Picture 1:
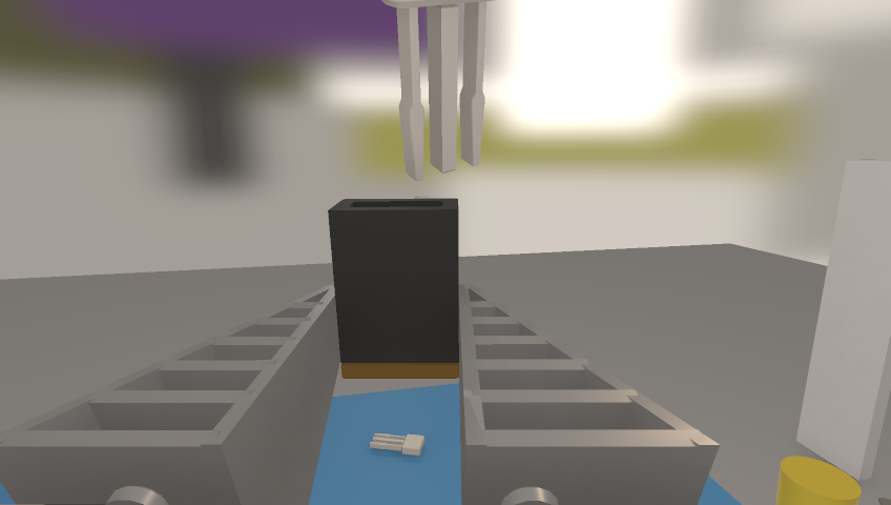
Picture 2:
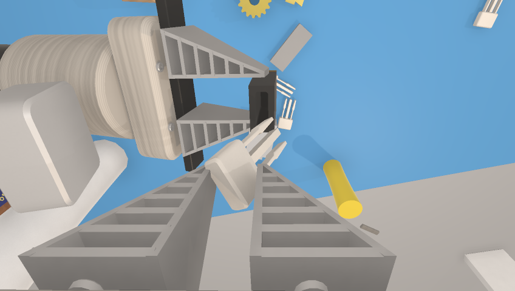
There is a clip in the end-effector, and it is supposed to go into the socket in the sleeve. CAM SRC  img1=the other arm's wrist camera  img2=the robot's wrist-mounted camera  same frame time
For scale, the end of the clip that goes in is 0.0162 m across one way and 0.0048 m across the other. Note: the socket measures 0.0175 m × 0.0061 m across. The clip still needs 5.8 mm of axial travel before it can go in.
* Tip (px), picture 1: (443, 168)
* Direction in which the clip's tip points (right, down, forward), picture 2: [0.42, -0.44, 0.80]
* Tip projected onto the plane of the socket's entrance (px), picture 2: (276, 127)
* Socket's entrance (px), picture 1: (397, 203)
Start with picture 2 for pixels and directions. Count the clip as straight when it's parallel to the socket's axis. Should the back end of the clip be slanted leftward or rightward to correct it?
It should be slanted rightward.
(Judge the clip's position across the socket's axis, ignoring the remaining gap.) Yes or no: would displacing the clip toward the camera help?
Yes
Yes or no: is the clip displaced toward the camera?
No
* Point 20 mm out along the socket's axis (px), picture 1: (392, 92)
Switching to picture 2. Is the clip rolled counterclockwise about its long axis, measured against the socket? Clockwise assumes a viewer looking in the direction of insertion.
Yes
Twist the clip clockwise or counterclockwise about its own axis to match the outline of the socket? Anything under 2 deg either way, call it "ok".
Clockwise
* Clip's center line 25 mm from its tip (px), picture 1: (442, 32)
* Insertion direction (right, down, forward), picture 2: [0.09, -0.46, 0.88]
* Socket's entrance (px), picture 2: (261, 109)
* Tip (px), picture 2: (275, 132)
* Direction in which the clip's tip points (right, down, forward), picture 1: [0.00, 0.81, 0.59]
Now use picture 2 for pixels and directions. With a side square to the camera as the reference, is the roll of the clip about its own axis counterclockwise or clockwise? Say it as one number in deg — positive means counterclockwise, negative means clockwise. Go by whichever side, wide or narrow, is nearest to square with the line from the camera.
-21
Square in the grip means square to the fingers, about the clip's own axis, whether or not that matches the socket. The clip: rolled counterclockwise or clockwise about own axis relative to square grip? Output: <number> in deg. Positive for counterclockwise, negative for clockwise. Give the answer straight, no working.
32
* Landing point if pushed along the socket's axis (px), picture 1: (443, 197)
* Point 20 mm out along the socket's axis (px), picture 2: (257, 126)
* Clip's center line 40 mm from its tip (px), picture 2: (233, 177)
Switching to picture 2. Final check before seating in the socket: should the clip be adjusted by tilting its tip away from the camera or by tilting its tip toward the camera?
It should be adjusted by tilting its tip 4° away from the camera.
